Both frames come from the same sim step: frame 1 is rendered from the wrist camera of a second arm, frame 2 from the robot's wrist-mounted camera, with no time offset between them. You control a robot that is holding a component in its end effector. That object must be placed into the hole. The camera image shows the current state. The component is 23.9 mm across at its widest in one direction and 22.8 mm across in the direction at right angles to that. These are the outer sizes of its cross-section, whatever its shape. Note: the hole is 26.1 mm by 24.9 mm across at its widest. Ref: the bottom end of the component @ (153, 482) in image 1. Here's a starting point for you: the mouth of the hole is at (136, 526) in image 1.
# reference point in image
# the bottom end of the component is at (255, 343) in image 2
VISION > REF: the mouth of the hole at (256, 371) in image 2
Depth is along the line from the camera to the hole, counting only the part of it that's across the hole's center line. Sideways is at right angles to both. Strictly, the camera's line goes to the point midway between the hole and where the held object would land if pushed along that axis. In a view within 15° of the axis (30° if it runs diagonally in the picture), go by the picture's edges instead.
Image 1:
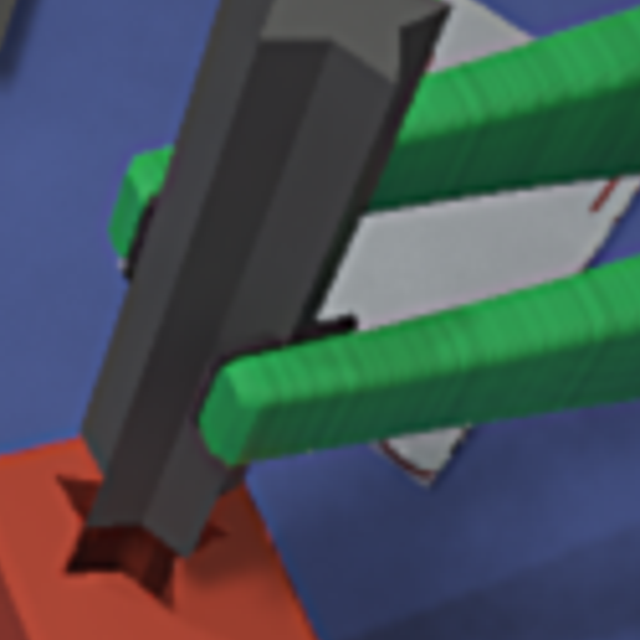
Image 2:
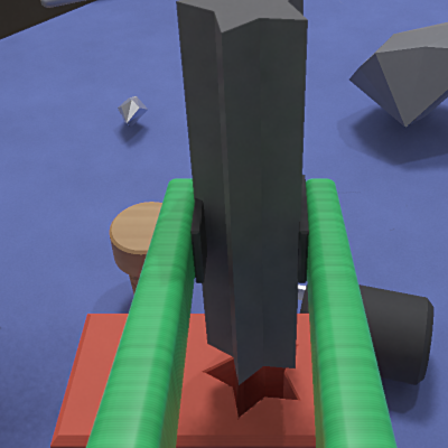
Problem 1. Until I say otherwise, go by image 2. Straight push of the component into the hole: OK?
Yes. It's lined up and straight, so slide it straight in.
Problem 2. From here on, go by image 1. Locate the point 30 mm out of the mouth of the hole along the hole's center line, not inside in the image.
(184, 409)
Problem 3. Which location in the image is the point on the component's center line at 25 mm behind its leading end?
(194, 380)
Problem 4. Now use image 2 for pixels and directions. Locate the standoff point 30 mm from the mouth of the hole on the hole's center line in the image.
(254, 298)
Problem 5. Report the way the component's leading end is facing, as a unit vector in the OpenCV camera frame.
[0.00, 0.81, 0.58]
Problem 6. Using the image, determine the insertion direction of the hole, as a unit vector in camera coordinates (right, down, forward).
[0.00, 0.81, 0.58]
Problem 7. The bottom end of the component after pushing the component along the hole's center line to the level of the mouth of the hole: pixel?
(256, 371)
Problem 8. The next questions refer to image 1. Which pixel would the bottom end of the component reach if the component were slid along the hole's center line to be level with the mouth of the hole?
(135, 526)
